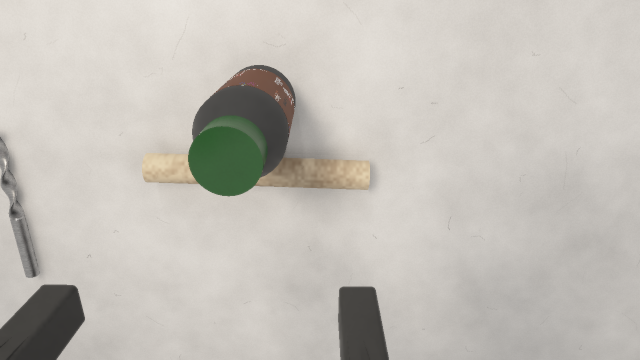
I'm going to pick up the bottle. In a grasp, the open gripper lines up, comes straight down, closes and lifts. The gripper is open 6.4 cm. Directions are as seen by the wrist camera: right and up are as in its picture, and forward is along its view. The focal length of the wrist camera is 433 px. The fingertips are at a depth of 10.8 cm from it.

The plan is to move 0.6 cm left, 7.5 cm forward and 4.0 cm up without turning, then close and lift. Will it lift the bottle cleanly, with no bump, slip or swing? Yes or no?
Yes

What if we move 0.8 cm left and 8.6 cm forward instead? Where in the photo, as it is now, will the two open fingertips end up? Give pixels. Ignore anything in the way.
(170, 248) and (313, 249)

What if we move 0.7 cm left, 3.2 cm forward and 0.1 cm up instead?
(115, 270) and (313, 272)

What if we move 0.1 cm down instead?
(82, 306) and (338, 307)
